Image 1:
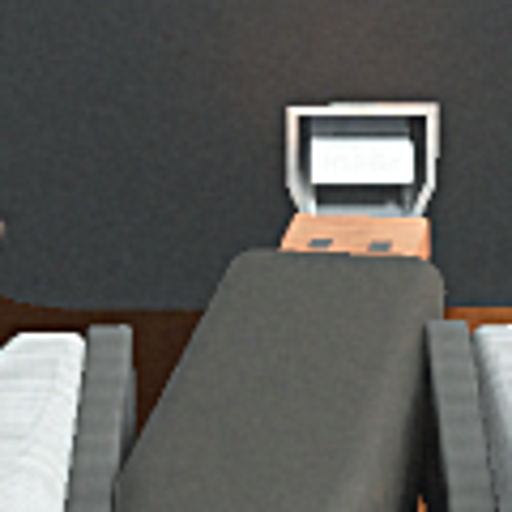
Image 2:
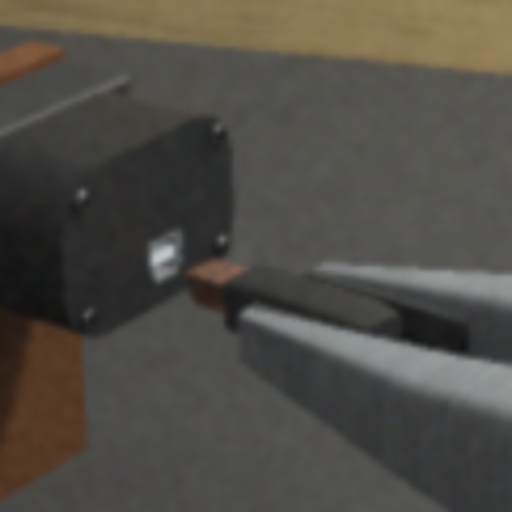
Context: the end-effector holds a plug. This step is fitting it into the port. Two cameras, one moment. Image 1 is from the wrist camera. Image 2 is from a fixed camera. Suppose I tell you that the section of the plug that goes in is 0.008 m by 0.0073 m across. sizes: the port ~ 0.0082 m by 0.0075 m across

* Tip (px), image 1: [362, 272]
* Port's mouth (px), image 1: [361, 170]
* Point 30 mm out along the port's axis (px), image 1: [381, 370]
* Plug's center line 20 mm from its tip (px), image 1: [316, 394]
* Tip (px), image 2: [202, 282]
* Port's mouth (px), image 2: [165, 257]
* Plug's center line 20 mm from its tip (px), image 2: [273, 306]
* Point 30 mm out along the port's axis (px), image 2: [288, 292]
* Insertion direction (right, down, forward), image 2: [-0.76, -0.17, 0.63]
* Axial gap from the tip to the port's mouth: 9.1 mm
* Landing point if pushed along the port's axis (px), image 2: [165, 271]
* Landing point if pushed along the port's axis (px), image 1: [357, 216]
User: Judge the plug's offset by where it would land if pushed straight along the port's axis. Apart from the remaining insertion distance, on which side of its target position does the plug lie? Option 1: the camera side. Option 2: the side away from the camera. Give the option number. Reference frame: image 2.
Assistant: 2
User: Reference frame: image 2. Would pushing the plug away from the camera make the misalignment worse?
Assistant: Yes
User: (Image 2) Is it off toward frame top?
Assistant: No
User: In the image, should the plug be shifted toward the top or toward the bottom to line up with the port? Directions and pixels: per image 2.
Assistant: Toward the top
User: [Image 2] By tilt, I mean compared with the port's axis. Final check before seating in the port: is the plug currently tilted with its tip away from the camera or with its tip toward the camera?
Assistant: It is tilted with its tip 10° away from the camera.
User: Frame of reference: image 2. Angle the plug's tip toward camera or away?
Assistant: toward
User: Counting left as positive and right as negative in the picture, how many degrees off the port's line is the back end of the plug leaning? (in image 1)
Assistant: 9°
